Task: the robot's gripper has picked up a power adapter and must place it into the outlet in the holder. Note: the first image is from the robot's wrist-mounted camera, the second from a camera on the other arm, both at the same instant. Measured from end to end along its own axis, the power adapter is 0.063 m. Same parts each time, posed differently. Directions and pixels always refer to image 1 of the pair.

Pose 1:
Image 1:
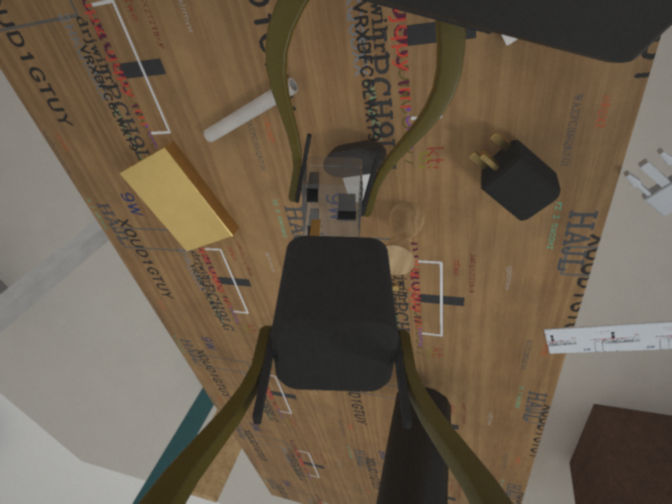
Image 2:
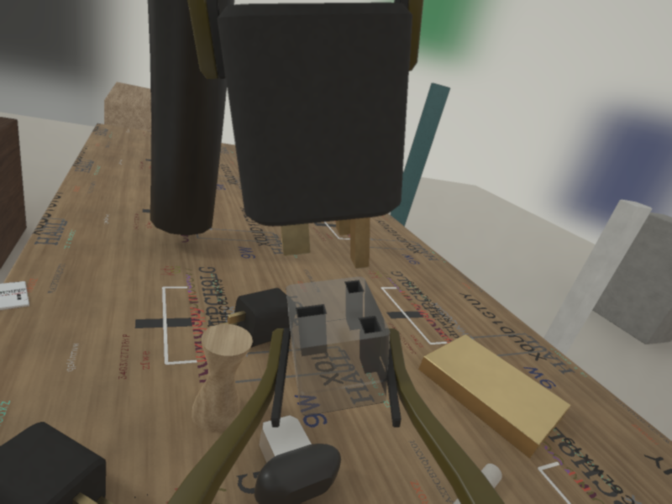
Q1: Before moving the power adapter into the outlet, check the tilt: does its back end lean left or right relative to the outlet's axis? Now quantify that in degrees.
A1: 0 deg

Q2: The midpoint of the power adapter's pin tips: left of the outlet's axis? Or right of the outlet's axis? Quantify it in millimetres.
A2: Right, 3 mm

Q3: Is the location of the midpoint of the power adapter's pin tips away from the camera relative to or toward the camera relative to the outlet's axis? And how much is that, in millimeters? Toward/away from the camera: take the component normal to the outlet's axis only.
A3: Away, 1 mm

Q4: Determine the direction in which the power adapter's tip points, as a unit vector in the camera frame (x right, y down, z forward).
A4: [0.02, -0.64, 0.77]

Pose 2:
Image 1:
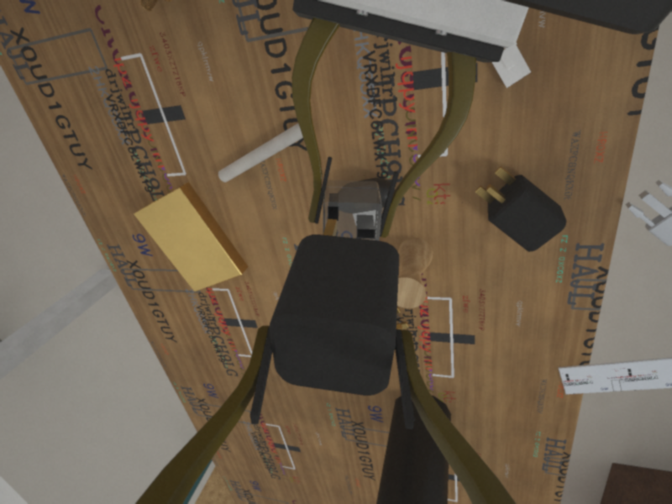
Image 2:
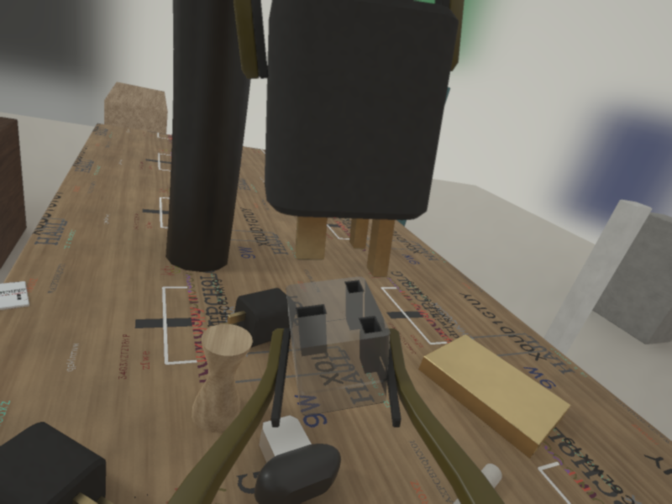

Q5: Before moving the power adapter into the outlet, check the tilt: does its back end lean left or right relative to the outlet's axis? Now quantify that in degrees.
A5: Left, 8 deg

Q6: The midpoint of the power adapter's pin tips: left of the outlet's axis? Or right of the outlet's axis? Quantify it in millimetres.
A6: Right, 1 mm

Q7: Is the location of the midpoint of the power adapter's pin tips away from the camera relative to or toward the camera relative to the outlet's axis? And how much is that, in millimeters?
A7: Toward, 5 mm

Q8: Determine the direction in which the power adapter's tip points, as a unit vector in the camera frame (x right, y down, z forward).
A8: [0.15, -0.62, 0.77]

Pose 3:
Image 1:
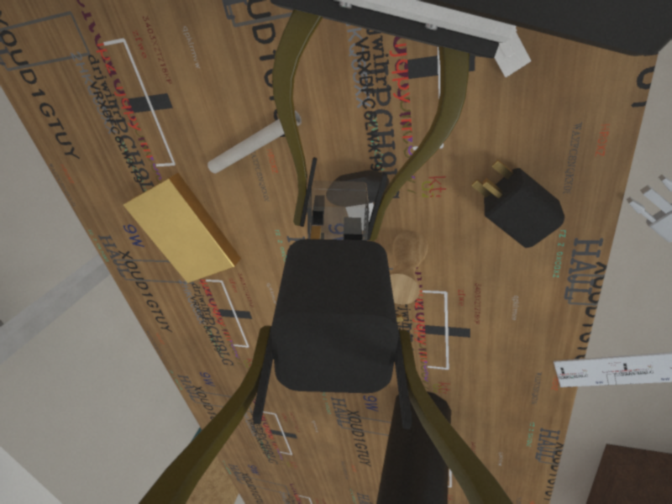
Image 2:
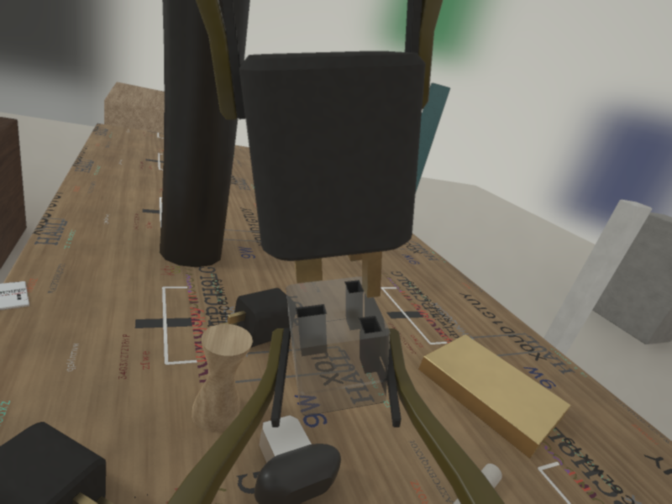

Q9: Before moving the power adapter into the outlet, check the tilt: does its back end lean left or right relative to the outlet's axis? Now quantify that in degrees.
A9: 0 deg

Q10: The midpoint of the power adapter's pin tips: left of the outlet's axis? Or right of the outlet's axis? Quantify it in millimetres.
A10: 0 mm

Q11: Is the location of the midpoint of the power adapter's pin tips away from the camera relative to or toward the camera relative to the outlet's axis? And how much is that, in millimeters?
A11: 0 mm

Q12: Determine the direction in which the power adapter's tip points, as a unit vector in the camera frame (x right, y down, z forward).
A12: [0.02, -0.57, 0.82]
